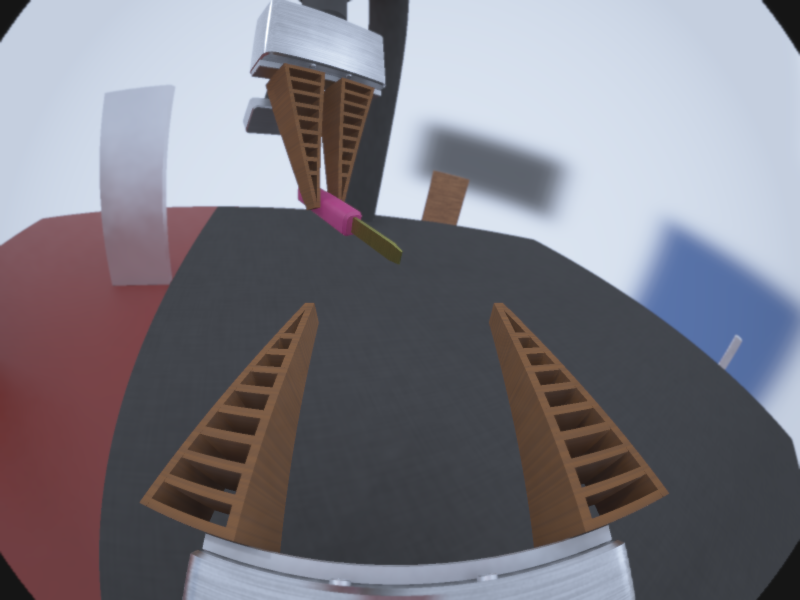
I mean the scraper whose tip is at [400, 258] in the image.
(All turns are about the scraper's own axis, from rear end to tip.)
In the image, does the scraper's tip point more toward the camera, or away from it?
Toward
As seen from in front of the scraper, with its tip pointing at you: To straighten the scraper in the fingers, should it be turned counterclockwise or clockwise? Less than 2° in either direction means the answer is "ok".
Clockwise
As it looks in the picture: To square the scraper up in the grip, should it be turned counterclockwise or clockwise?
Clockwise
